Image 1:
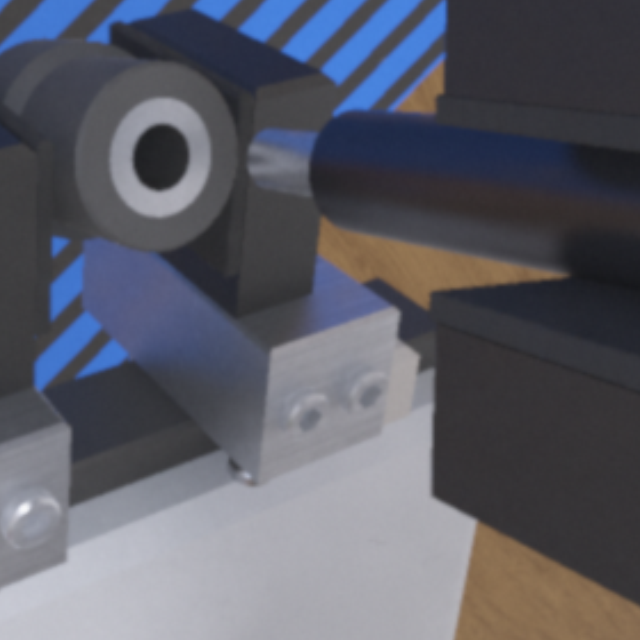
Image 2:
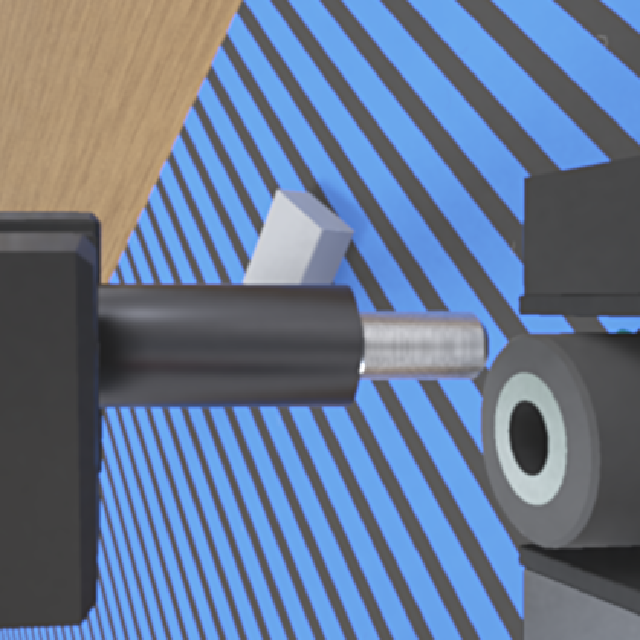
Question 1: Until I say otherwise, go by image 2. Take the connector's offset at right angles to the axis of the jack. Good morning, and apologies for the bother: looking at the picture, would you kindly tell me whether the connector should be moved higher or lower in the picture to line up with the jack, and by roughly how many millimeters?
Lower, by 7.6 mm
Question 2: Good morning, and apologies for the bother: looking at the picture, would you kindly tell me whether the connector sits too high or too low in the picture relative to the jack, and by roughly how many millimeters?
Too high, by 7.6 mm
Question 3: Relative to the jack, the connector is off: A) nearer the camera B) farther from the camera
A
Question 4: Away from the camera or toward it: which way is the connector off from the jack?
toward
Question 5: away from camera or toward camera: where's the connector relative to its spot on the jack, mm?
toward camera, 2.2 mm
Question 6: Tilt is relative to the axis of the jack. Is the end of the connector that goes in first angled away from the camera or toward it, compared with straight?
toward
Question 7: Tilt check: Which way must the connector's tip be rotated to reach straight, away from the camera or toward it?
The tip must be rotated 2° away from the camera.
